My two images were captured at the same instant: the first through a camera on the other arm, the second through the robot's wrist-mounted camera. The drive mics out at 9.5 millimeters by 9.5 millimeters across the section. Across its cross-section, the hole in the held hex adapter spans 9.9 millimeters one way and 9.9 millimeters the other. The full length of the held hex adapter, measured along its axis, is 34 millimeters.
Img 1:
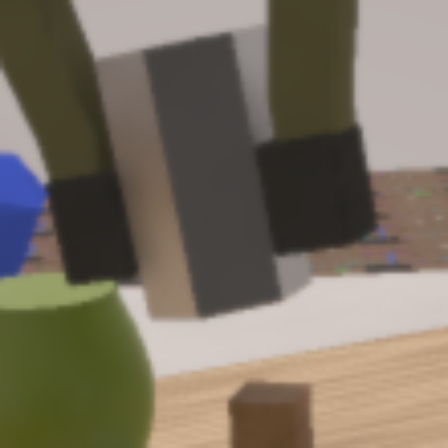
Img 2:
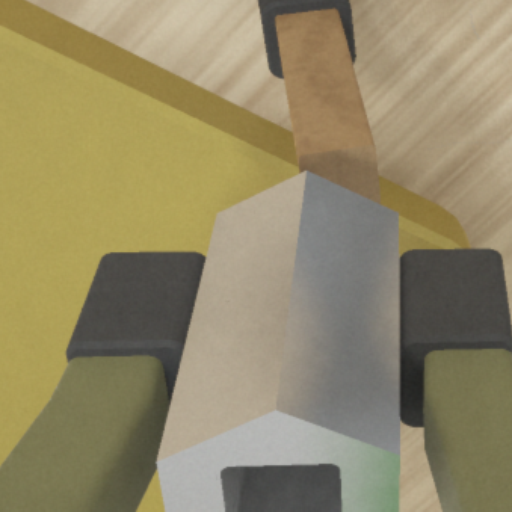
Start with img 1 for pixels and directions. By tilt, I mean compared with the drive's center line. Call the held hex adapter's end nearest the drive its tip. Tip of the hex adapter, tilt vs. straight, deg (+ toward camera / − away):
5°

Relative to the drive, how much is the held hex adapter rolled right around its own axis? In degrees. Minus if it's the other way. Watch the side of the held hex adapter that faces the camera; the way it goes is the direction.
-4

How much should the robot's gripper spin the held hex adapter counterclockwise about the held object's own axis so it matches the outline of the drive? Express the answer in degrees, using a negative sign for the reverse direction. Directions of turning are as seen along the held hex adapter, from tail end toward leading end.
4

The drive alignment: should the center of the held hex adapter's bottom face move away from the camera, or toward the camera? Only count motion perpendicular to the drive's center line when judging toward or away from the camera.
toward

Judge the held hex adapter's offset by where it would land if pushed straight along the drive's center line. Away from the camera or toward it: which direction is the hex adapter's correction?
Toward the camera.

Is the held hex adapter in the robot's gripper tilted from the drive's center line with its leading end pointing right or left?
right

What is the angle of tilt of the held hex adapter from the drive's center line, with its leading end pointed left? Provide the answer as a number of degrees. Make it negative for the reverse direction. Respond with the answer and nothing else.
-8

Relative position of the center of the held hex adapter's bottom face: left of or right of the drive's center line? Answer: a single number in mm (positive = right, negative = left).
-4.7

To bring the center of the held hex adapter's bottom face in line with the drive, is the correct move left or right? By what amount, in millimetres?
4.7 mm right

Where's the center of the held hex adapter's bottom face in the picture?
(231,301)

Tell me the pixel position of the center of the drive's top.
(270,392)

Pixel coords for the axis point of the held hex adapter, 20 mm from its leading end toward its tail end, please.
(202,153)

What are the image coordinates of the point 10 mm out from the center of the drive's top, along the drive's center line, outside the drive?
(266,321)

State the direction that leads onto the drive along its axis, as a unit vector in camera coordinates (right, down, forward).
[0.05, 0.91, 0.41]

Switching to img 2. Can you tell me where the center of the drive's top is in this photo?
(340,181)

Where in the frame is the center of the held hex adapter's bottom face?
(311,252)

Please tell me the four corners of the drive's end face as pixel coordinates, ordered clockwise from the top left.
(297,155), (375,144), (381,204), (306,216)

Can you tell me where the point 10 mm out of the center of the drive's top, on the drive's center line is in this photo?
(351,231)

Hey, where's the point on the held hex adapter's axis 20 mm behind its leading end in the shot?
(296,380)

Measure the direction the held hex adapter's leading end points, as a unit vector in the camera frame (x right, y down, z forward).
[-0.08, -0.54, 0.84]

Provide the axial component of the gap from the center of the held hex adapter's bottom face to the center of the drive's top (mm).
12.6

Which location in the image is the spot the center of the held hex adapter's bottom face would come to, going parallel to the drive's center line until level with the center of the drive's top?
(300,186)

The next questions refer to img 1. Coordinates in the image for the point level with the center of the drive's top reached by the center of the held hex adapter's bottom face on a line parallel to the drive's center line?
(236,390)

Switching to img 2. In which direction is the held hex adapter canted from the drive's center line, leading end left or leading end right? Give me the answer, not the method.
right
